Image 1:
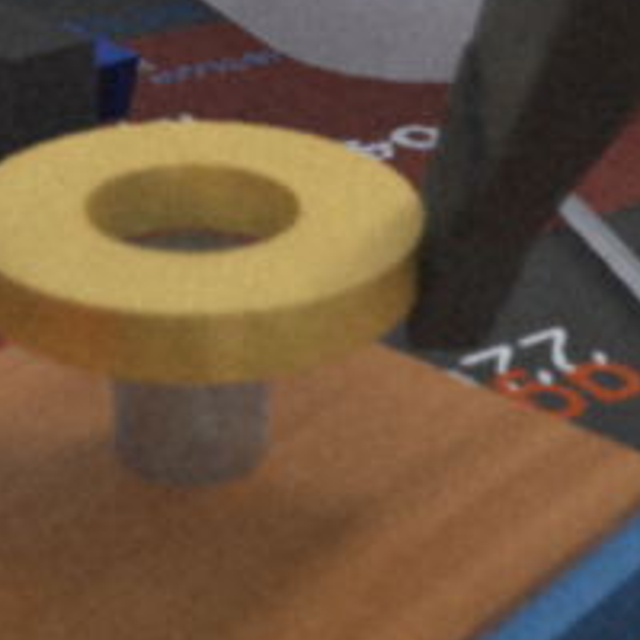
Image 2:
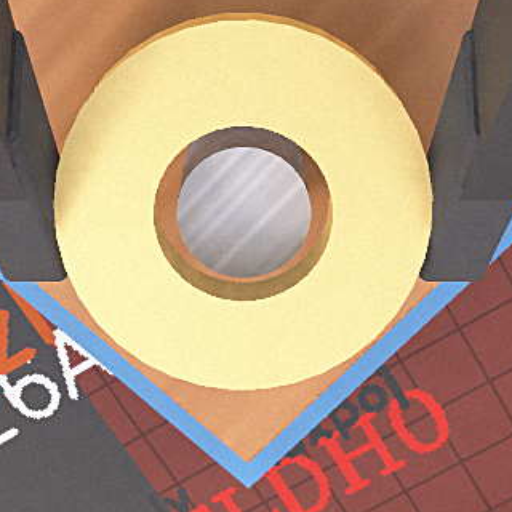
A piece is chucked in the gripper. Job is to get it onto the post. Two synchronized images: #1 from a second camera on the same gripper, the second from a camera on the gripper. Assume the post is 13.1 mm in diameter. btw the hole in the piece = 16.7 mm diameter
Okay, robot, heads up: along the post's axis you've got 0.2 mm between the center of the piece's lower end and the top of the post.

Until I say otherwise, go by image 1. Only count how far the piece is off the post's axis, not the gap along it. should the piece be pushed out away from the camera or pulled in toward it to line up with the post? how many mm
pushed out away from the camera, 1 mm

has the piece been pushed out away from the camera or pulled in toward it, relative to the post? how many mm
pulled in toward the camera, 1 mm

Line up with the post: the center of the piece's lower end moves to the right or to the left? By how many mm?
0 mm
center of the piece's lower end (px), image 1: x=191, y=273
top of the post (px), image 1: x=191, y=267
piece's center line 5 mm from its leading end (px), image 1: x=191, y=214
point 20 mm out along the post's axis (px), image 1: x=191, y=13
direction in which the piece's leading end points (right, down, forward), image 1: [0.00, 0.82, 0.57]
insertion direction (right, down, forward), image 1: [0.00, 0.82, 0.57]
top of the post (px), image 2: x=243, y=213
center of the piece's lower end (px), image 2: x=243, y=200
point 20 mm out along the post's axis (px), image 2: x=243, y=279
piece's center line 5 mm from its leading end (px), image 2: x=243, y=214
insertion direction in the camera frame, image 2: [0.00, -0.41, 0.91]
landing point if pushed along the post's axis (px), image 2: x=243, y=199
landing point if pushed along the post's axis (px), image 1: x=191, y=275
